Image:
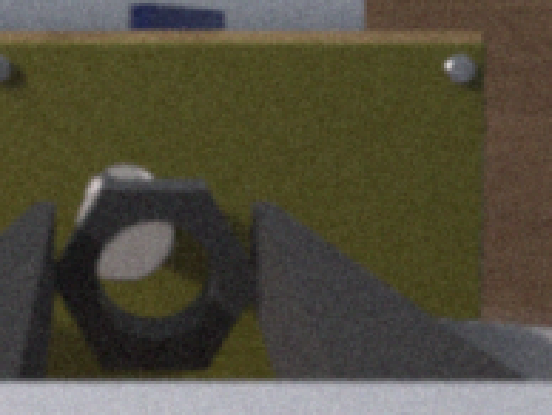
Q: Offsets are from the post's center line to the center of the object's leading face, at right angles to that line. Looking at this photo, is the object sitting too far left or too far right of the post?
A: It's sitting too far right.
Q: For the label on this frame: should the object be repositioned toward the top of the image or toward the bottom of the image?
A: Top
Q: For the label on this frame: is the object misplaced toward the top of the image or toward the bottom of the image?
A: Bottom
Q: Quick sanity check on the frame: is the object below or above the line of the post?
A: Below
